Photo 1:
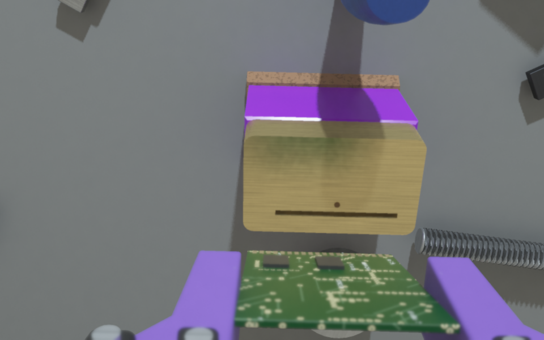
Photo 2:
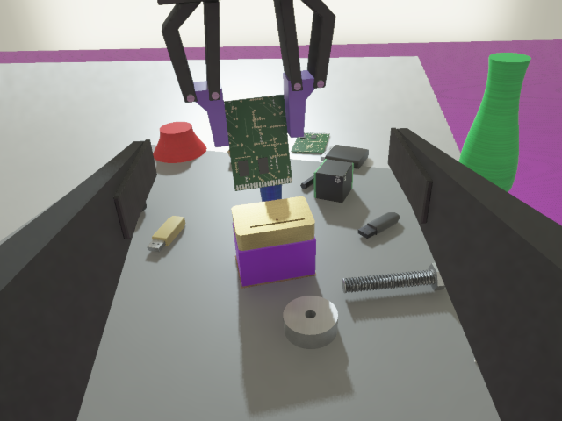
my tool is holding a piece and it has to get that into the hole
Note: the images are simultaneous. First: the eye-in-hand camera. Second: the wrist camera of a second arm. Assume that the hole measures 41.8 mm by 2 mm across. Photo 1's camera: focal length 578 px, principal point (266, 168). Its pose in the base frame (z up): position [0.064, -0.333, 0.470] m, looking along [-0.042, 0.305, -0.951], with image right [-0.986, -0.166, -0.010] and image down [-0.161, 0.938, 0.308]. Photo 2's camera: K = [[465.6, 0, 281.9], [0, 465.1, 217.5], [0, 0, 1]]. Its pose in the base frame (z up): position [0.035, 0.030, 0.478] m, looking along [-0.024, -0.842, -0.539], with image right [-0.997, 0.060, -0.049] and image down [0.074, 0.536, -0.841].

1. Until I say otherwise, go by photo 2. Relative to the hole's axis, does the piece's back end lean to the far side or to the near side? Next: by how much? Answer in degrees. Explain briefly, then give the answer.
If it were straight, the piece would be seen about 54° from end-on
It's seen about 76° from end-on
Its back end leans 76 - 54 = 22° to the far side, so its leading end points to the near side
Final answer: 22° to the far side
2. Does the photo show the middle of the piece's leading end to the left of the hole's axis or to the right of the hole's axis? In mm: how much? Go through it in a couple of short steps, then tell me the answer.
Leading end at (263, 186), hole at (277, 222)
Gap along the axis ≈ 31.8 mm
Pushed straight in, it lands at (266, 221)
Its miss has a component of 11.7 px left
Scale that way ≈ 1.33 px/mm
Offset = 11.7 / 1.33 = 8.8 mm
Final answer: 8.8 mm left
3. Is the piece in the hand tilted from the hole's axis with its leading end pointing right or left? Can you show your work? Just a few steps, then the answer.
Leading end at (263, 186)
50 mm back along its center line: (255, 115)
If it were straight, that would be at (260, 123)
The difference has a component of 4.7 px left
At about 1.52 px/mm, that's 4.7 / 1.52 = 3.1 mm
Its back end leans asin(3.1 / 50) = 4° that way, so its leading end points right
Final answer: Right
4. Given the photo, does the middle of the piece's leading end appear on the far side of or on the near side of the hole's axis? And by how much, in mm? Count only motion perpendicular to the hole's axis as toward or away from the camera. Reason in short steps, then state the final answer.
Photo 2: leading end at (263, 186), hole at (277, 222)
Photo 1: leading end at (319, 255), hole at (336, 214)
Let g be the gap along the axis, d the offset away from photo 2's camera, and s the offset to the right in photo 2
s ≈ -8.8 mm
In photo 2 it looks 26.0 mm out along the axis: 0.76 g + 0.64 d + 0.01 s = 26.0
In photo 1 it looks 10.6 mm out along the axis: 0.5 g - 0.8 d + 0.33 s = 10.6
Solving: g = 31.8 mm, d = 3.0 mm
Final answer: 3.0 mm to the far side
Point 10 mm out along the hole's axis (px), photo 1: (339, 229)
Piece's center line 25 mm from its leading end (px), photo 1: (327, 276)
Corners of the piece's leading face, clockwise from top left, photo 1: (248, 250), (390, 254), (390, 259), (248, 255)
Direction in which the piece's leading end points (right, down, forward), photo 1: [0.01, -0.06, 1.00]
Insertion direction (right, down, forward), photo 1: [0.01, -0.42, 0.91]
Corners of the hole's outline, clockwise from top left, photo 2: (250, 226), (304, 217), (305, 219), (250, 228)
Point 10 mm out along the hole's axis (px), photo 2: (277, 212)
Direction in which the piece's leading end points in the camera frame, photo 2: [0.10, 0.94, 0.32]
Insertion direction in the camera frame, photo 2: [0.02, 0.77, 0.64]
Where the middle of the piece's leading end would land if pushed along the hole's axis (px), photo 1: (312, 202)
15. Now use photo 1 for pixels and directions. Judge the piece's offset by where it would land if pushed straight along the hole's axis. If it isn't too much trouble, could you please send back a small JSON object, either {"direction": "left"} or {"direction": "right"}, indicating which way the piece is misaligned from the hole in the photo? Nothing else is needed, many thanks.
{"direction": "left"}
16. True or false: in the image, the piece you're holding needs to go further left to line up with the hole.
False
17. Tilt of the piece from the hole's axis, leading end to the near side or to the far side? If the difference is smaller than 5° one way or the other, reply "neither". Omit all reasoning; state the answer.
Far side
